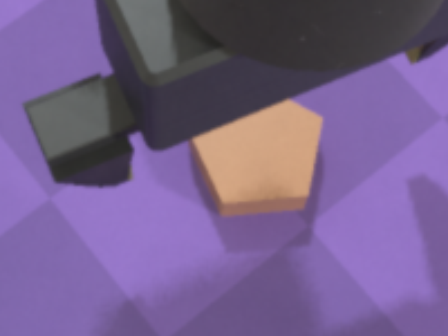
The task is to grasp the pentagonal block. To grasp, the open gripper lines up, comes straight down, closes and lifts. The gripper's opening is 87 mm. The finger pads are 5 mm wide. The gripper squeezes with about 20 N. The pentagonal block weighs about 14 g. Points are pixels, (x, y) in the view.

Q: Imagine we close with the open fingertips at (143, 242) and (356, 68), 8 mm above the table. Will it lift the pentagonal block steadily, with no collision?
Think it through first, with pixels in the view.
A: Way in: clear.
The fingers overlap it by 6 mm from their tips.
Width at the pads: 37 mm
Once gripped, the pads press on it about 20° from head-on.
Weight: about 14 g
Center of mass: (257, 152), 0 mm horizontally from the middle of where it's gripped
The pads can hold that.
Answer: Yes
